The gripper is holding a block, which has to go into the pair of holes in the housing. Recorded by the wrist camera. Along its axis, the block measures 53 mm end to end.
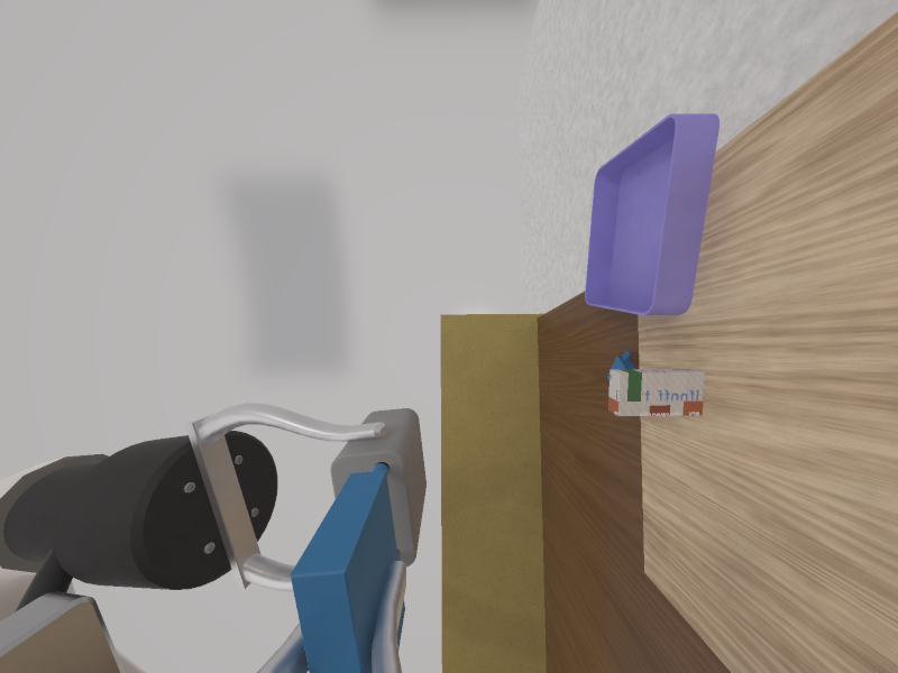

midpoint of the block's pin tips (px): (387, 515)
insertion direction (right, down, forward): [0.00, -0.14, 0.99]

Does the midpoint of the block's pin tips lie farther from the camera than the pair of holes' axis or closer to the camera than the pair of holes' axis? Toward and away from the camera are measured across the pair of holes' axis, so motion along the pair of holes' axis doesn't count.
closer

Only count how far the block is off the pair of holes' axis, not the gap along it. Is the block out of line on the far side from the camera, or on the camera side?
On the camera side, 3 mm.
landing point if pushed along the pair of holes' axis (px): (390, 506)
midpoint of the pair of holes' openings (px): (388, 513)
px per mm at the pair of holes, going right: 2.4
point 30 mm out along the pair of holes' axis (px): (368, 577)
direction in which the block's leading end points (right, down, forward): [0.00, -0.14, 0.99]

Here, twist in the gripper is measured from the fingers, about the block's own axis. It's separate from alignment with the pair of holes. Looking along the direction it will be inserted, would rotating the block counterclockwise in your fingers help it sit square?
No

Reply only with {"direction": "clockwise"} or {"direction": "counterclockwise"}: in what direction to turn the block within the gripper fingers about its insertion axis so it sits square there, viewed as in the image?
{"direction": "clockwise"}

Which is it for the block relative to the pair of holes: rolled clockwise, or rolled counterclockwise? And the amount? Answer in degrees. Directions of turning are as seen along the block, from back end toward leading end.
0°
